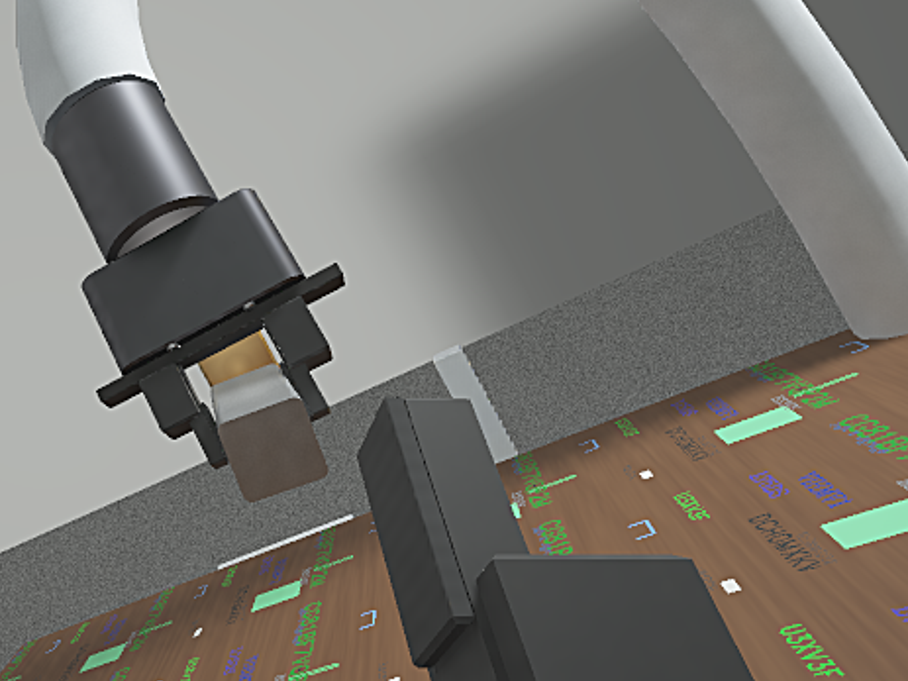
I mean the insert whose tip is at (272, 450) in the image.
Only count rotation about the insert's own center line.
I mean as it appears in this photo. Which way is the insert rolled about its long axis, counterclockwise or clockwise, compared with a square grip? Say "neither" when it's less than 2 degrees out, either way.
clockwise
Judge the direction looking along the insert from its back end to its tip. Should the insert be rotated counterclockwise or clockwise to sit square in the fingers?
clockwise
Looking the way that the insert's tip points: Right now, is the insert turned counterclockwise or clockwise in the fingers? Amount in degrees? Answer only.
7 degrees counterclockwise
